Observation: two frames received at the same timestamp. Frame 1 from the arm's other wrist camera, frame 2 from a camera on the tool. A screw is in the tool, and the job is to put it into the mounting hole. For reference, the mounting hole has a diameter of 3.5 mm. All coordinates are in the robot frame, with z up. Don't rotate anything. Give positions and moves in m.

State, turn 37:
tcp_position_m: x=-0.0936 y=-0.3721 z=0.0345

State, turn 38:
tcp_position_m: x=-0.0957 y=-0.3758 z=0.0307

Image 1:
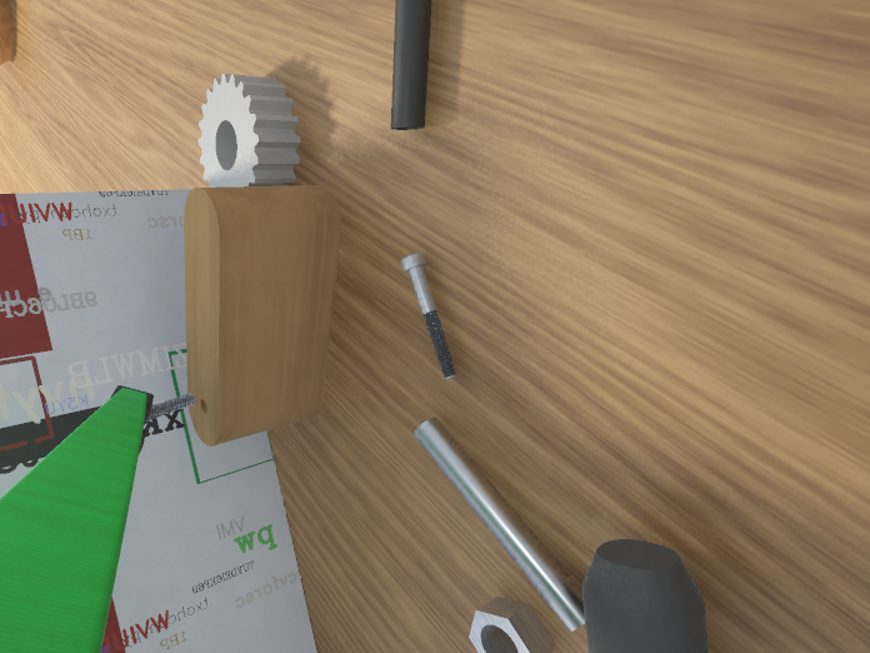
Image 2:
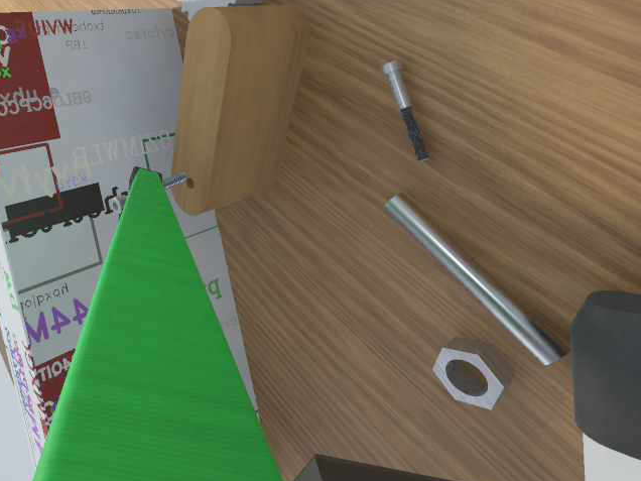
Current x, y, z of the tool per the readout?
x=-0.0957 y=-0.3758 z=0.0307
